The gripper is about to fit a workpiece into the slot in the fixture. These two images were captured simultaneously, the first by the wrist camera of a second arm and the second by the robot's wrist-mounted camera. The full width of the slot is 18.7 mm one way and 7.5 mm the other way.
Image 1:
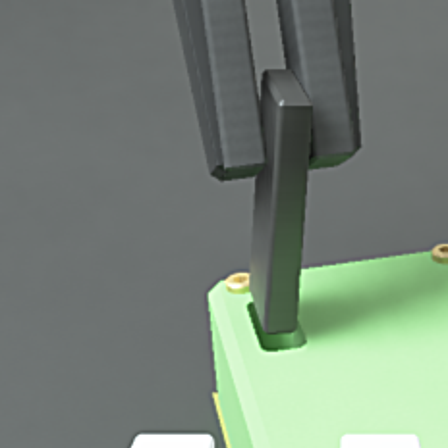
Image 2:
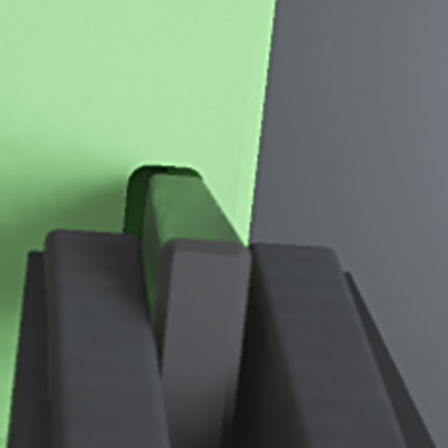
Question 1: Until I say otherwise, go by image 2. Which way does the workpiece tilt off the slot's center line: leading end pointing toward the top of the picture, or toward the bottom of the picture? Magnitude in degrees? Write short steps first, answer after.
Leading end at [168, 262]
30 mm back along its center line: [186, 340]
If it were straight, that would be at [243, 349]
The difference has a component of 8.5 px toward the top of the picture
At about 14.17 px/mm, that's 8.5 / 14.17 = 0.6 mm
Its tail end leans asin(0.6 / 30) = 1° that way, so its leading end points toward the bottom of the picture
Answer: 1° down
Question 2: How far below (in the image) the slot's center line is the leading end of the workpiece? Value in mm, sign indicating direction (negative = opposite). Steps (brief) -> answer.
Leading end at [168, 262], slot at [158, 262]
Gap along the axis ≈ 2.4 mm
Pushed straight in, it lands at [164, 257]
Its miss has a component of 4.4 px toward the top of the picture
Scale that way ≈ 10.19 px/mm
Offset = 4.4 / 10.19 = 0.4 mm
Answer: -0.4
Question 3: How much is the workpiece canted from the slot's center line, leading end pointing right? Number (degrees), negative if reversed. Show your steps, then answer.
Leading end at [168, 262]
30 mm back along its center line: [186, 340]
If it were straight, that would be at [243, 349]
The difference has a component of 56.8 px left
At about 14.54 px/mm, that's 56.8 / 14.54 = 3.9 mm
Its tail end leans asin(3.9 / 30) = 7° that way, so its leading end points right
Answer: 7
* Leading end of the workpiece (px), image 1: [271, 312]
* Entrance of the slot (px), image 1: [275, 323]
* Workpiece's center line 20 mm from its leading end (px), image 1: [279, 197]
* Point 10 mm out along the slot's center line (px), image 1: [271, 268]
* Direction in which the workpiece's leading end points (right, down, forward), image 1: [-0.08, 0.94, 0.34]
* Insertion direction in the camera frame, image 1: [0.05, 0.93, 0.36]
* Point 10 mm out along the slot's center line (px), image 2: [177, 284]
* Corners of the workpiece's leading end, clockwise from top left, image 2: [155, 180], [198, 184], [181, 342], [140, 338]
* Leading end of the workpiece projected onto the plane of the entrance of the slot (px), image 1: [273, 325]
